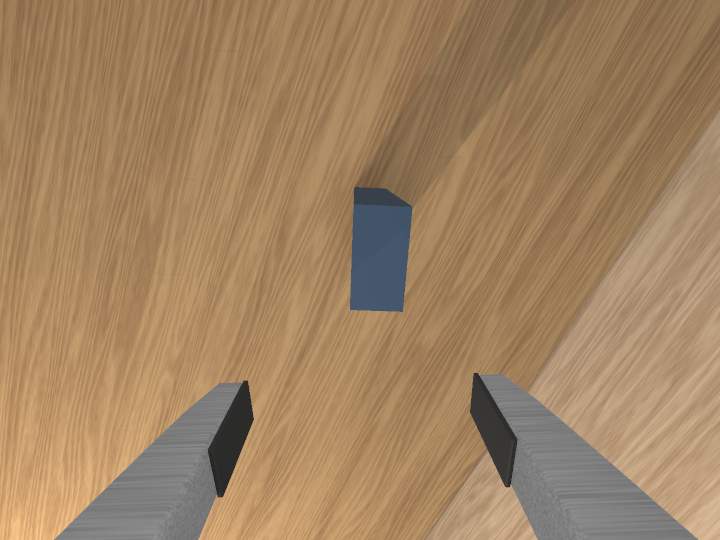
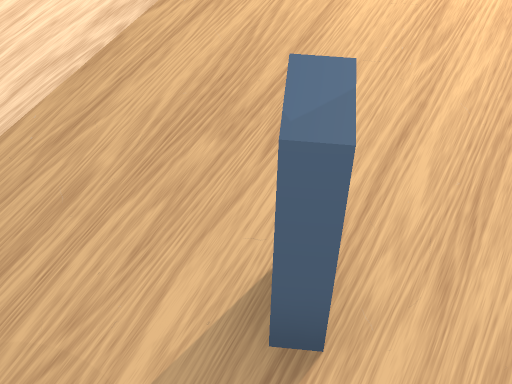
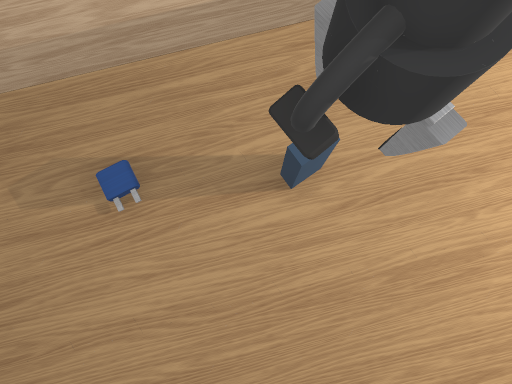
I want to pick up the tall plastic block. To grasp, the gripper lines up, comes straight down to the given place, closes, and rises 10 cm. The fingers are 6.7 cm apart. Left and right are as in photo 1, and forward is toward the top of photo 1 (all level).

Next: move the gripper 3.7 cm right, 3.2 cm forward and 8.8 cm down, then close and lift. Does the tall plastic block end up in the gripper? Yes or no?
No
